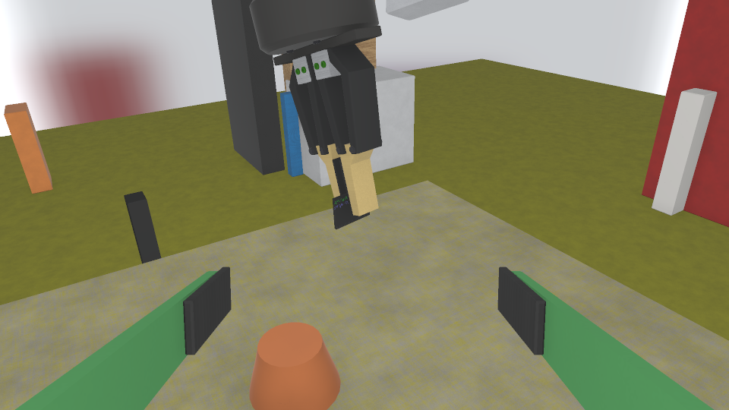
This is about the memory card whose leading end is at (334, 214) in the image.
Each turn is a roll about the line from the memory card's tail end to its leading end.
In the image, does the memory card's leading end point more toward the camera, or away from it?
toward
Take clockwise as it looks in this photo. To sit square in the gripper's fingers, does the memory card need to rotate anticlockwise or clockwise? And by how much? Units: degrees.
anticlockwise, 16°
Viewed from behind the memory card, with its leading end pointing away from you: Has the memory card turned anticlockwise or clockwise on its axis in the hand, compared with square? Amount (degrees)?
anticlockwise, 16°
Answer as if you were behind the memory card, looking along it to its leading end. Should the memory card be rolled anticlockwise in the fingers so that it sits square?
no
